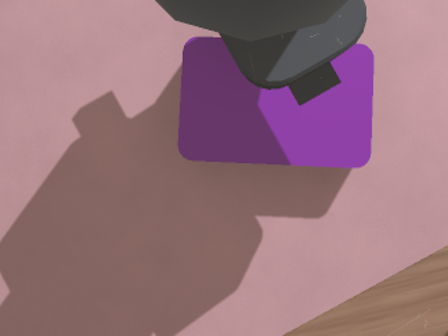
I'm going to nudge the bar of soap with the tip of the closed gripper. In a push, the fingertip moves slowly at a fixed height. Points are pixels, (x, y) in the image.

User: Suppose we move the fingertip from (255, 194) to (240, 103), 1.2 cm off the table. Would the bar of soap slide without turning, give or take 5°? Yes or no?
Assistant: No
